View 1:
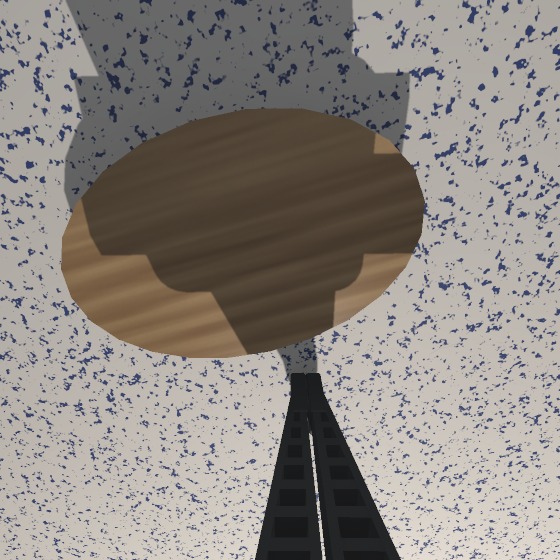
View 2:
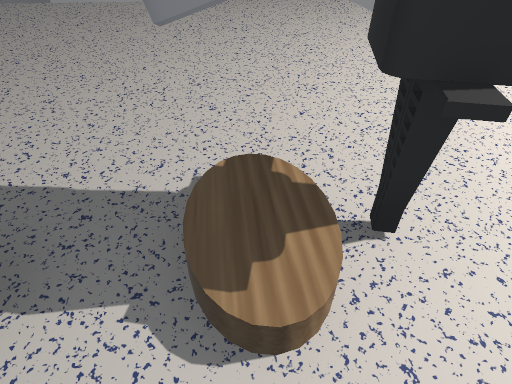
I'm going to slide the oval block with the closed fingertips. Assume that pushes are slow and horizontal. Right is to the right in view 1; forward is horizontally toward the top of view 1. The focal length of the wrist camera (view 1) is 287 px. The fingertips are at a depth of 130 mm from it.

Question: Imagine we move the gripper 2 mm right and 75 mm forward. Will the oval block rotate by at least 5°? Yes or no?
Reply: Yes

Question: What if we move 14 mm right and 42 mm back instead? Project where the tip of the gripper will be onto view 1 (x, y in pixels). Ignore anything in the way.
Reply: (331, 451)
